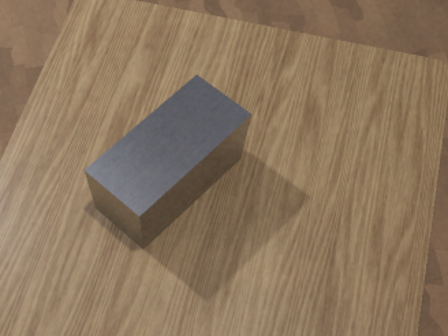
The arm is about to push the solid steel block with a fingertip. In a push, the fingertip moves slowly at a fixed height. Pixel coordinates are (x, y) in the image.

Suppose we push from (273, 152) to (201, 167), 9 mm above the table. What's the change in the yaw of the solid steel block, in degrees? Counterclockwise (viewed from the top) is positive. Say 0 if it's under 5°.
15
